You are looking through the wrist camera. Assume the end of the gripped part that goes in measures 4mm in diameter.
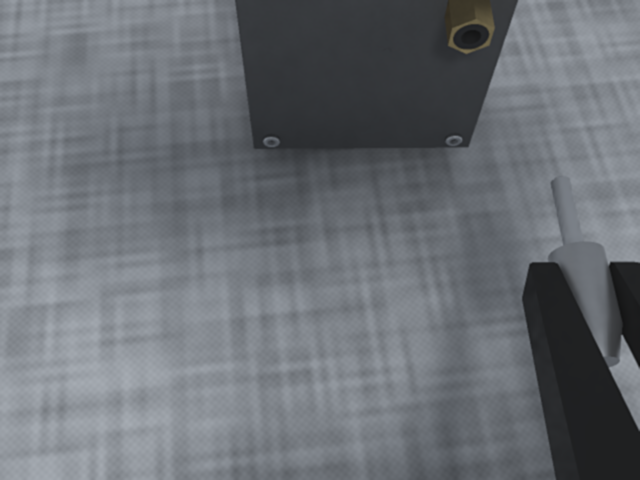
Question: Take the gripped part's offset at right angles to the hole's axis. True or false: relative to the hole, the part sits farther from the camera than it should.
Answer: True
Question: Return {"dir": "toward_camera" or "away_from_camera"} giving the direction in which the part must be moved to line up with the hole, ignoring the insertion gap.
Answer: {"dir": "toward_camera"}
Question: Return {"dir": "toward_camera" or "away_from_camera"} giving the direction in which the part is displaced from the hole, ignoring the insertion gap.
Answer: {"dir": "away_from_camera"}
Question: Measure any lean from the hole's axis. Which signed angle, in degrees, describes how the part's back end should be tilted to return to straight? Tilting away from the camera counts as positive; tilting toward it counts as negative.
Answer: +2.0°
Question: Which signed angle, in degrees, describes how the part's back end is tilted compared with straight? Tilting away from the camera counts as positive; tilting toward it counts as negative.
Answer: -2.0°
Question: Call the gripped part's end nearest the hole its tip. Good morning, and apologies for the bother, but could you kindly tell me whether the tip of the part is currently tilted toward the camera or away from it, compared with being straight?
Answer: Away
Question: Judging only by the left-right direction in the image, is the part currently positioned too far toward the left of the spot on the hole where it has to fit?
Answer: No
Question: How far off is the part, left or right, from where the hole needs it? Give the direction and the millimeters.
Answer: 12.9 mm right
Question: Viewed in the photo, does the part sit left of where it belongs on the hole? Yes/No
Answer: No
